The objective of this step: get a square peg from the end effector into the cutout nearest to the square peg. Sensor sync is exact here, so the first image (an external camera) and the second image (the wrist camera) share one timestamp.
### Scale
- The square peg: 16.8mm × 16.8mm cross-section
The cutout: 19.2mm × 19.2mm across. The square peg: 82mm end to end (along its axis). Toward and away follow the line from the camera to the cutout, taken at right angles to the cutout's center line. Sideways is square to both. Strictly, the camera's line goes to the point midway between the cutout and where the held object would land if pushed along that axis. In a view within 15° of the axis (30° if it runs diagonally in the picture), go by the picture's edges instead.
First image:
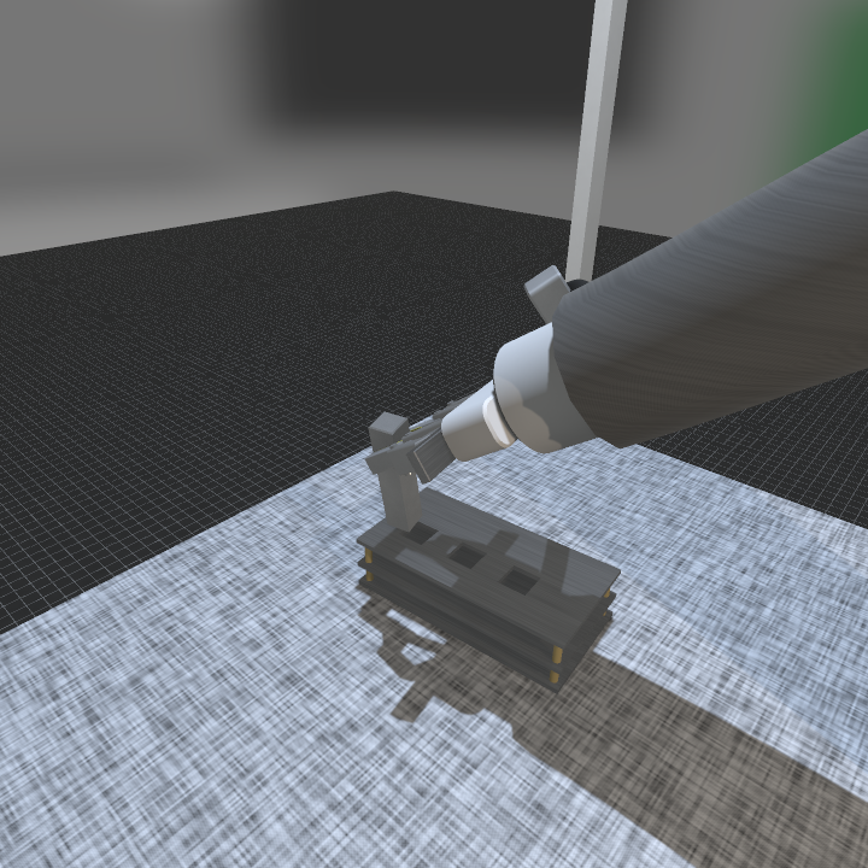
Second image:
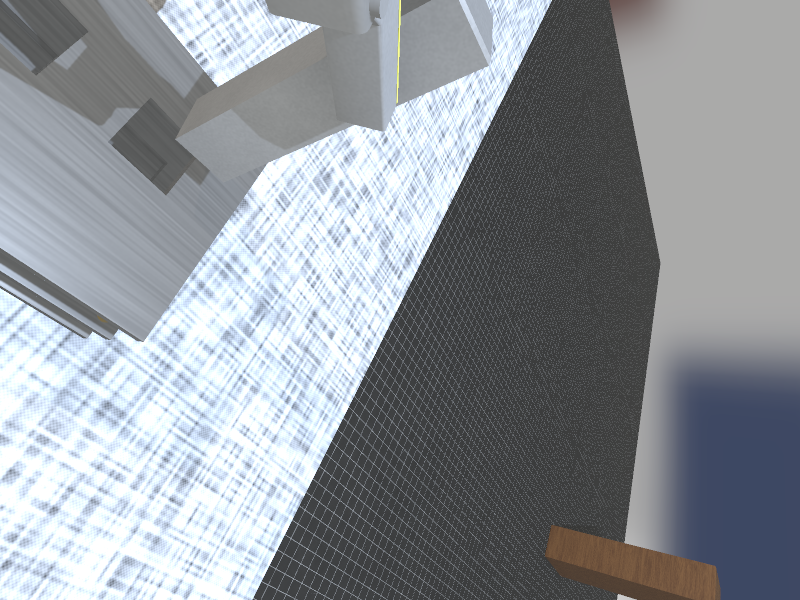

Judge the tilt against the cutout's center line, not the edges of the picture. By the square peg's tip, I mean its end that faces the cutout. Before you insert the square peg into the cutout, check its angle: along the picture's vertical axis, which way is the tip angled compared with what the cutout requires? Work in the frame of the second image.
Down
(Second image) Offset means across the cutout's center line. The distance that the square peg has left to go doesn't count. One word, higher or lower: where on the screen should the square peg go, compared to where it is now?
higher
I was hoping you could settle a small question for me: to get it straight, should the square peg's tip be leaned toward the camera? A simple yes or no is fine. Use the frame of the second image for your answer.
No
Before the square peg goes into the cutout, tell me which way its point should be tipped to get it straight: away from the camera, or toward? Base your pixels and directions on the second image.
Away
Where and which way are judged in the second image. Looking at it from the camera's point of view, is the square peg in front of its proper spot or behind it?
behind
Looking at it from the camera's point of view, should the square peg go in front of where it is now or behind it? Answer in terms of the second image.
front
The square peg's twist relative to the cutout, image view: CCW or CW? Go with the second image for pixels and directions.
CCW
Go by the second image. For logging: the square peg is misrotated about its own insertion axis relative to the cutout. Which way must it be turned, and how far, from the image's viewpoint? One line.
clockwise 6 degrees
